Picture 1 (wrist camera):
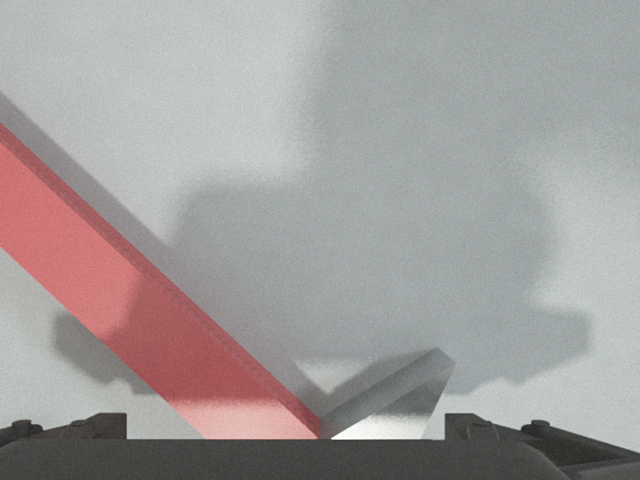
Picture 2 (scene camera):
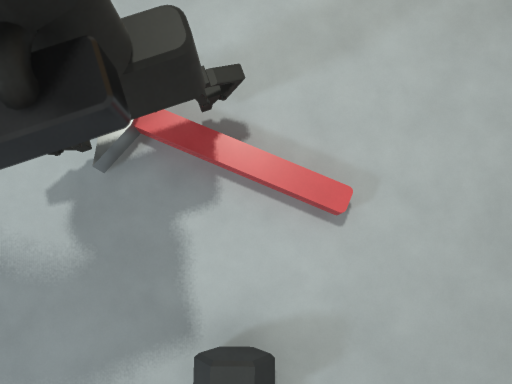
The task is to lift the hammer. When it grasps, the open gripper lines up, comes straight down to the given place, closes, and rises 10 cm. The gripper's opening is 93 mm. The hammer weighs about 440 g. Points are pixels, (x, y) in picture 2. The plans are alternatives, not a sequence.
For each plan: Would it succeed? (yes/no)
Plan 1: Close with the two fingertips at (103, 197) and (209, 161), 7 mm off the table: no
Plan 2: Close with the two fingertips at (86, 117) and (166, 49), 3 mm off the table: no
